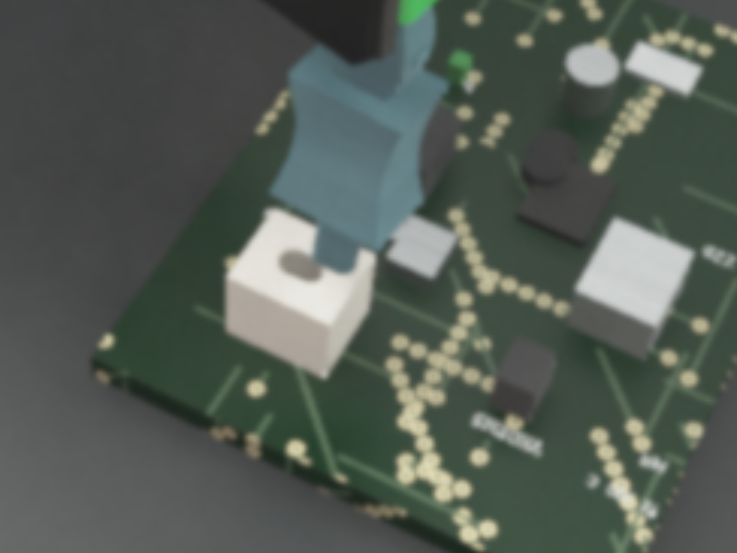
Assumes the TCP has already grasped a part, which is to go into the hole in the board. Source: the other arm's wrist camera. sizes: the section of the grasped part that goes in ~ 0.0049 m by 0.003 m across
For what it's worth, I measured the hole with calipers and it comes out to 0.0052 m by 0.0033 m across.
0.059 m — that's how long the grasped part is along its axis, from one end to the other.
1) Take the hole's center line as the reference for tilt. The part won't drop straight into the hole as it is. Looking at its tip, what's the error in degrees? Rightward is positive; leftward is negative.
-4°
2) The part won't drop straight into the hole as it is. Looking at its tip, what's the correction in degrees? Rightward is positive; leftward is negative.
+4°
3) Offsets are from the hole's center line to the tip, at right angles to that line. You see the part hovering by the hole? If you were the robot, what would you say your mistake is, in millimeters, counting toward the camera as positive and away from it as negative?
+1.3 mm
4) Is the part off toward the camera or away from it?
toward
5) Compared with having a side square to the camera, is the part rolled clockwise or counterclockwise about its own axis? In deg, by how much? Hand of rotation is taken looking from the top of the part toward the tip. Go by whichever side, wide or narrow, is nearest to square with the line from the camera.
24° clockwise
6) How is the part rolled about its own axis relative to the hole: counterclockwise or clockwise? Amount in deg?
5° clockwise
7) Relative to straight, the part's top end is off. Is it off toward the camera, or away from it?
away
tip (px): [333, 260]
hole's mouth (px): [301, 265]
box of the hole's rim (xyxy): [277, 249, 325, 282]
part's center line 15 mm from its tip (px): [354, 153]
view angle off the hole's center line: 35°
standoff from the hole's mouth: 0.32 cm
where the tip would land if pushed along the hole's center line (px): [332, 278]
